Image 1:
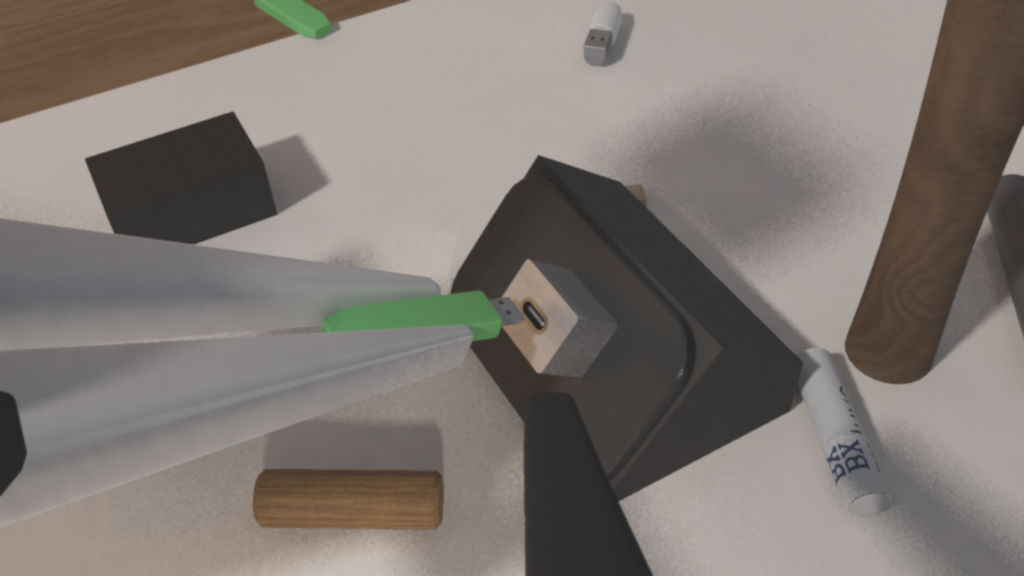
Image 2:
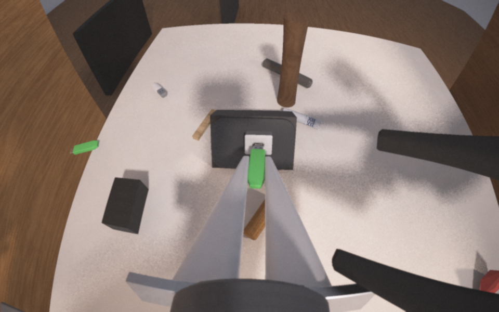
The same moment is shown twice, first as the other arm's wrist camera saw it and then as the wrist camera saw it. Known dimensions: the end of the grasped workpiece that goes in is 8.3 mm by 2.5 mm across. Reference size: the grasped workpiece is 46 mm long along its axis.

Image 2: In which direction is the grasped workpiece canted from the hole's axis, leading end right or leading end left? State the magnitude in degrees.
right, 1°

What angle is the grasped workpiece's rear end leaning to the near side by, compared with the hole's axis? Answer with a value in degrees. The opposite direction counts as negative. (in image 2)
-19

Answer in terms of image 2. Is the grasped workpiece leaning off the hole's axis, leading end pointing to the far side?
no

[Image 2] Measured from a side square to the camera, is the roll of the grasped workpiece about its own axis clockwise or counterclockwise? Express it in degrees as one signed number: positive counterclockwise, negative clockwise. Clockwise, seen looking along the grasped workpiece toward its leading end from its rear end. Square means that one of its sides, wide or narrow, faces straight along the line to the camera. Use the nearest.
2
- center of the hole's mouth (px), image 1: [533, 315]
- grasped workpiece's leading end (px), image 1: [515, 309]
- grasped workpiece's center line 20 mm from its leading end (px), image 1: [438, 320]
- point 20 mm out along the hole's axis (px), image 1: [471, 304]
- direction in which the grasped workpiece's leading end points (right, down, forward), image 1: [0.85, -0.11, 0.52]
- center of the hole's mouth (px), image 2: [258, 144]
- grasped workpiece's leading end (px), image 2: [258, 146]
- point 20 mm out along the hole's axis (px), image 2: [258, 152]
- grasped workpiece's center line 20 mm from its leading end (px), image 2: [257, 162]
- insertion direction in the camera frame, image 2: [0.05, -0.34, 0.94]
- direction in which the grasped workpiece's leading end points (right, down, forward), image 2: [0.07, -0.63, 0.78]
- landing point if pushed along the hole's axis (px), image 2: [258, 144]
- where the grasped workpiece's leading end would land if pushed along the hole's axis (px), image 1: [535, 313]
